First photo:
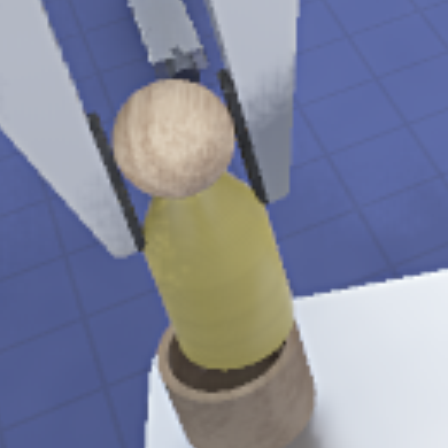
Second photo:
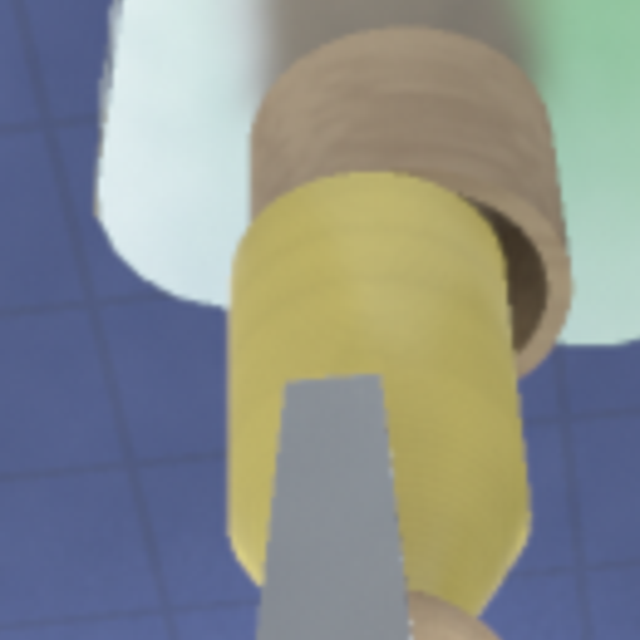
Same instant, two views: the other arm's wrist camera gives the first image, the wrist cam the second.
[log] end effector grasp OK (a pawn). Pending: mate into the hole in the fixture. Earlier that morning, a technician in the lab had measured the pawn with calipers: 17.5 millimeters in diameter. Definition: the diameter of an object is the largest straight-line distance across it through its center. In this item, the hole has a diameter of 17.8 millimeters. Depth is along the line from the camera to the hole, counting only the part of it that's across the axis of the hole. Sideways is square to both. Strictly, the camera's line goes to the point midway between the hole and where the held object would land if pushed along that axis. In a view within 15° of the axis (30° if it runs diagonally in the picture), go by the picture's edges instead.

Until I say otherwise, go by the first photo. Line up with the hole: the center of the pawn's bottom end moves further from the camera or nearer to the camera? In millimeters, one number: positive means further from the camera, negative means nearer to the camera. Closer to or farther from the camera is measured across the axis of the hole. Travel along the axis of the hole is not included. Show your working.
The first photo: leading end at (237, 324), hole at (227, 343)
The second photo: leading end at (366, 274), hole at (410, 295)
Let g be the gap along the axis, d the offset away from the first photo's camera, and s the offset to the right in the first photo
s ≈ 2.3 mm
In the first photo it looks 2.0 mm out along the axis: 0.68 g + 0.74 d - 0.01 s = 2.0
In the second photo it looks -2.7 mm across the axis (right is positive): -1.0 d - 0.01 s = -2.7
Solving: g = 0.1 mm, d = 2.7 mm
Answer: -2.7
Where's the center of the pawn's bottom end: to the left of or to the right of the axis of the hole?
Right
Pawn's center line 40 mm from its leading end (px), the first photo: (170, 127)
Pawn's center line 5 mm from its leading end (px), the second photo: (369, 326)
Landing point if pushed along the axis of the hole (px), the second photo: (366, 272)
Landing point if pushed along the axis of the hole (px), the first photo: (237, 325)
